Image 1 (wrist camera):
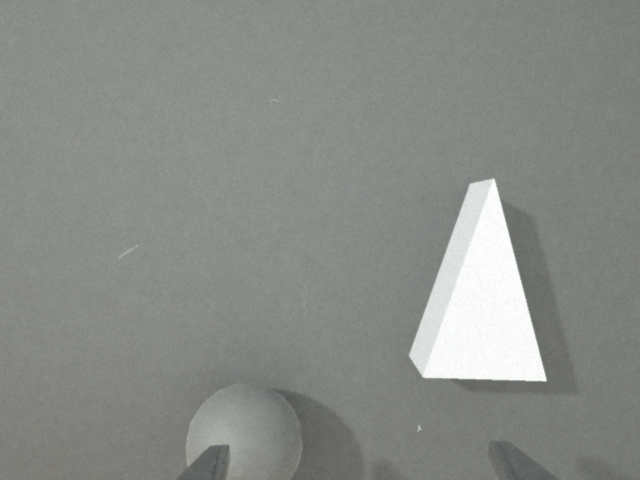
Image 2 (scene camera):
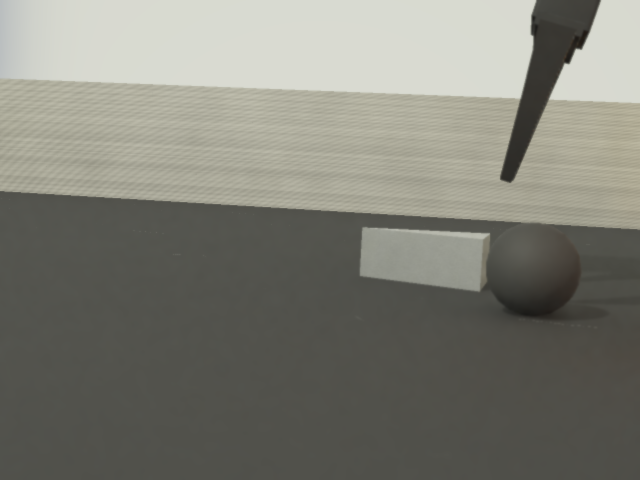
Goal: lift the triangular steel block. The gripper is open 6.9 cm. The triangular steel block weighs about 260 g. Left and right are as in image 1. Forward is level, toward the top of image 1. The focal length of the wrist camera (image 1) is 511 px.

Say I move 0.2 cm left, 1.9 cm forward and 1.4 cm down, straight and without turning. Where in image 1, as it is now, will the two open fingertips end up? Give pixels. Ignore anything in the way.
(232, 365) and (466, 362)

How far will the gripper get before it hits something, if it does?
All the way

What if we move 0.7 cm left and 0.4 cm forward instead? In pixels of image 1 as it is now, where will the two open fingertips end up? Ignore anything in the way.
(203, 435) and (460, 431)

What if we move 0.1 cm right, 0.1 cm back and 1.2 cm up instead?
(226, 478) and (507, 473)
